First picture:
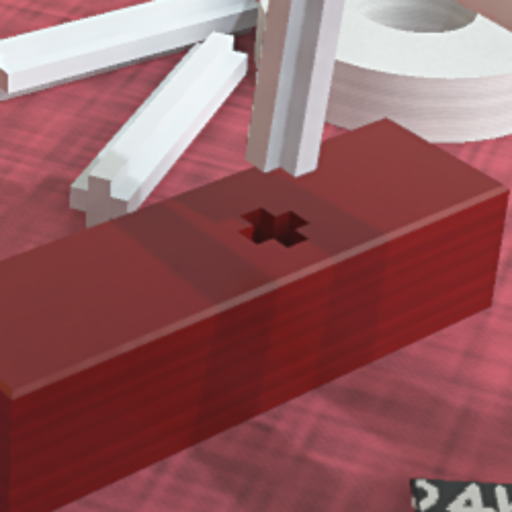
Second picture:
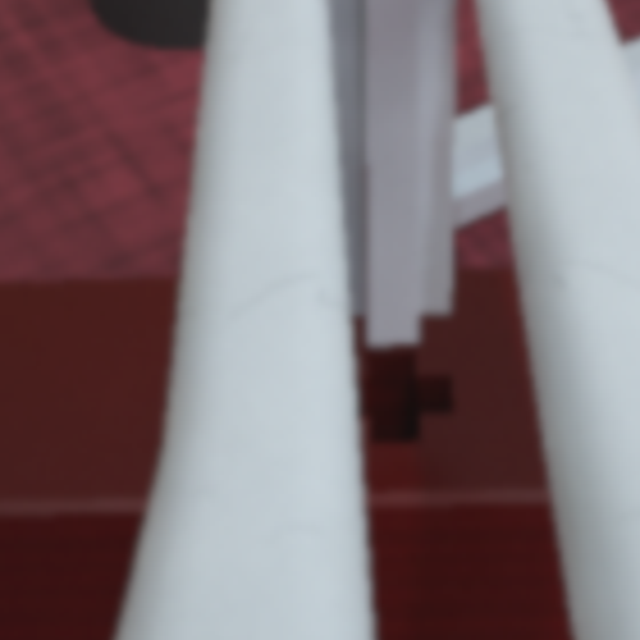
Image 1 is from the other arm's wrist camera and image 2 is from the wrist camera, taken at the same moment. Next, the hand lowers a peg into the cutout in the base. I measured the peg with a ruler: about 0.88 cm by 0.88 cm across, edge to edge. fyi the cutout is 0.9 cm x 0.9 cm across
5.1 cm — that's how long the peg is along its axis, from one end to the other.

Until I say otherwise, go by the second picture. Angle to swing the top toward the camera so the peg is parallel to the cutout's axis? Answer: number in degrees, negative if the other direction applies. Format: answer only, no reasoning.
-3

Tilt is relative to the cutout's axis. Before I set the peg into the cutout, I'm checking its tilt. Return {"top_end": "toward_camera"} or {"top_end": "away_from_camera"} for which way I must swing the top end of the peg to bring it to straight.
{"top_end": "away_from_camera"}
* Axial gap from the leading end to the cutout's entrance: 10.3 mm
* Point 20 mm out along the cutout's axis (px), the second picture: [384, 197]
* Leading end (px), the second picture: [389, 296]
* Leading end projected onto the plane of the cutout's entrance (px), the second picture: [393, 394]
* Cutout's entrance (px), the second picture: [393, 394]

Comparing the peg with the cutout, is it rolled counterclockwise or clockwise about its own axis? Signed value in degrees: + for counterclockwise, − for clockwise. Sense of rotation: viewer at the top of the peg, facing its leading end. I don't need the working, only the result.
1
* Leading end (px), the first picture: [280, 156]
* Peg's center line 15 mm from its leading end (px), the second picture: [388, 149]

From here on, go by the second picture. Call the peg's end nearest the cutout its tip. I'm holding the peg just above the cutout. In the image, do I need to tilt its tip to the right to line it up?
Yes

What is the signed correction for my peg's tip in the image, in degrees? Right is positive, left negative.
2°
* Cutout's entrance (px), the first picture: [274, 227]
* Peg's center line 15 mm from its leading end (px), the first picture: [298, 49]
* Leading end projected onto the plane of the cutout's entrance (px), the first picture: [274, 227]
